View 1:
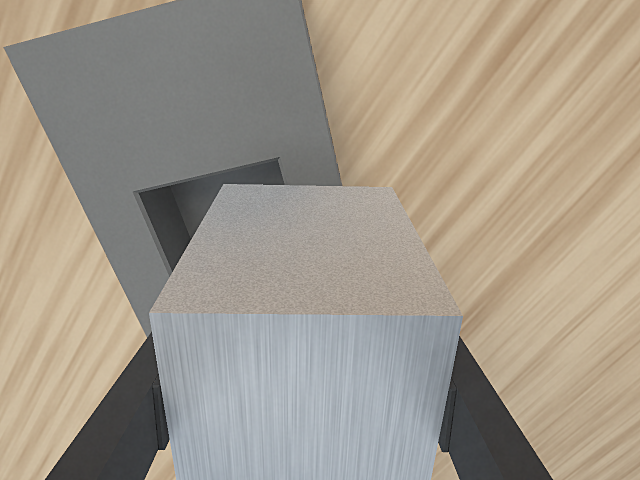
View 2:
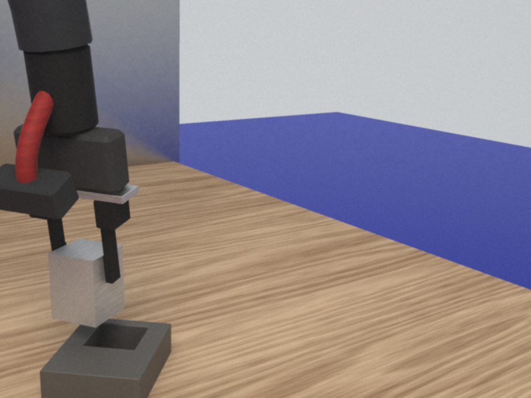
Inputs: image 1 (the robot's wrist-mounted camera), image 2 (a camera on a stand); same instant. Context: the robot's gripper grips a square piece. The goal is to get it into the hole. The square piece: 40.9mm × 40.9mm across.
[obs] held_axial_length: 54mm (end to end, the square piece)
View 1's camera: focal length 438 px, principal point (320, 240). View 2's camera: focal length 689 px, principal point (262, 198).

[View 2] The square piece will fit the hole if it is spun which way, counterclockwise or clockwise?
counterclockwise

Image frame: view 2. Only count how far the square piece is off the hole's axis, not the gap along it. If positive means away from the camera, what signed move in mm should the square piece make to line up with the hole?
-11 mm

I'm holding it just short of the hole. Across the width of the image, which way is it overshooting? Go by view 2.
To the left.

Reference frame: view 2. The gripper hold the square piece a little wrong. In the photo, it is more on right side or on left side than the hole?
Left side

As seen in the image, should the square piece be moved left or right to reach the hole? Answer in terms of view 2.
Right
